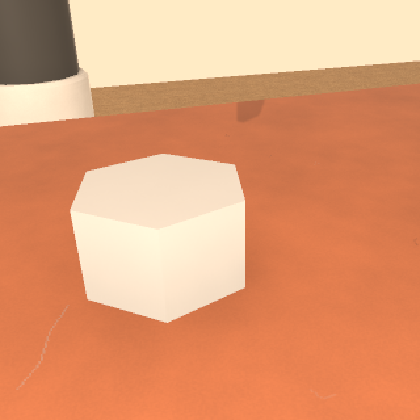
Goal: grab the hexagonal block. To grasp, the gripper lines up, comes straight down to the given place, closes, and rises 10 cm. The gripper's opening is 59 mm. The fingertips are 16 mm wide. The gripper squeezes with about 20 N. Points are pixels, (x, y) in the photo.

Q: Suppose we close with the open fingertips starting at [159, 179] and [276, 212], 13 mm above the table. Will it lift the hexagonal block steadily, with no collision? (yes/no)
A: no
